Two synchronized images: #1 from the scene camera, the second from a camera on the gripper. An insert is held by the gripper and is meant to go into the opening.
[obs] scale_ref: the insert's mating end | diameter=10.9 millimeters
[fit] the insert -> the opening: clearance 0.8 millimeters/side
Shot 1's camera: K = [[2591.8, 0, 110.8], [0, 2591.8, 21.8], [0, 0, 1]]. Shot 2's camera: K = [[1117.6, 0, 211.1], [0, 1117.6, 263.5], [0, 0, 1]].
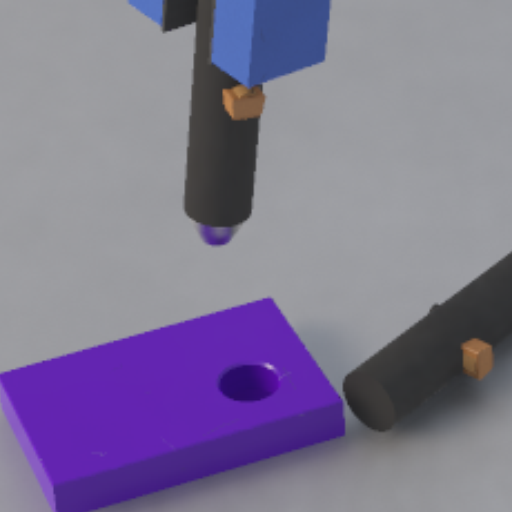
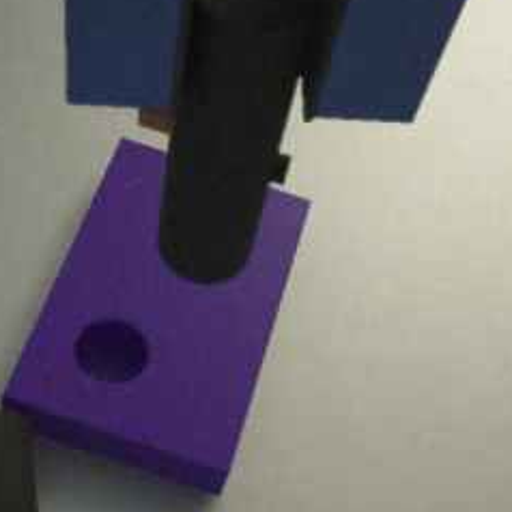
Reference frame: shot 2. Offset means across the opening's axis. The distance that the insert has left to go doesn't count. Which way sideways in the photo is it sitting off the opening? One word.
right
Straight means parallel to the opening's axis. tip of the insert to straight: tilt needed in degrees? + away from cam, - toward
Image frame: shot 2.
-7°
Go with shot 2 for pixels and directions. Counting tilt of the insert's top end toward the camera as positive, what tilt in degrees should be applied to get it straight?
-7°
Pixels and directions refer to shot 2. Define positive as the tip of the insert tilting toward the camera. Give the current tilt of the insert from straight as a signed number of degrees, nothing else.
-7
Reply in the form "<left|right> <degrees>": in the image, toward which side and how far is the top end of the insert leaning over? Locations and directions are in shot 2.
left 3
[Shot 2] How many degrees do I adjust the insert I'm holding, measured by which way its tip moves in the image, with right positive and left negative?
-3°
